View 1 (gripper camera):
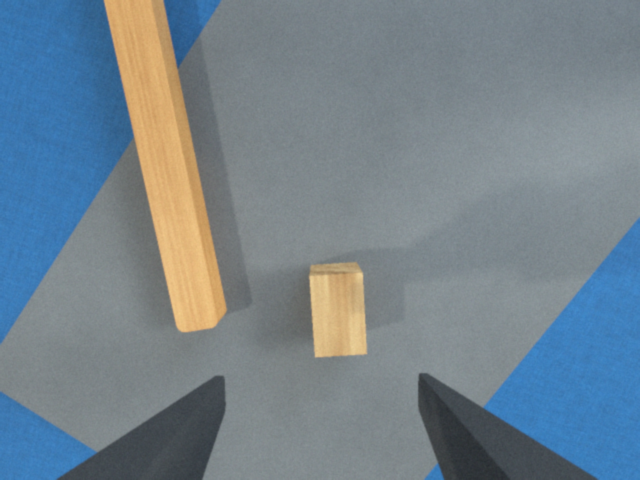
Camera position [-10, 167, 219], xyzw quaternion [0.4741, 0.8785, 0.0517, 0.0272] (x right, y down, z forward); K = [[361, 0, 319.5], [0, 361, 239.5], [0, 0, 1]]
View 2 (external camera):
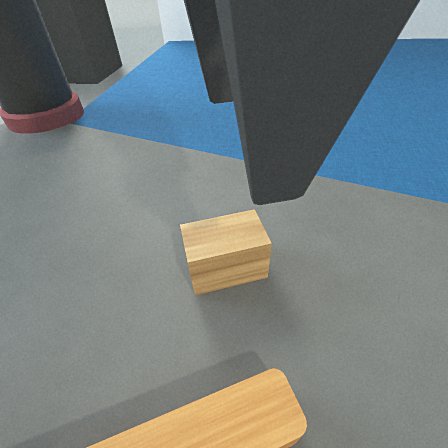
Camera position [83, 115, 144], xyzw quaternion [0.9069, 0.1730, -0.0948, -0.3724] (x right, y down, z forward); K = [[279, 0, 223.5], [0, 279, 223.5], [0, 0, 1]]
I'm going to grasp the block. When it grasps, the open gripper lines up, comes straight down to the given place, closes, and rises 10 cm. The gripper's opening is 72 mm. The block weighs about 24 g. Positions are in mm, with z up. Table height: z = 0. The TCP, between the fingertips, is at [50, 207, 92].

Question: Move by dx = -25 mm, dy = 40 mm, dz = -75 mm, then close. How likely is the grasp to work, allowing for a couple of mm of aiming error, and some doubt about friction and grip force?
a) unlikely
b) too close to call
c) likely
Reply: a
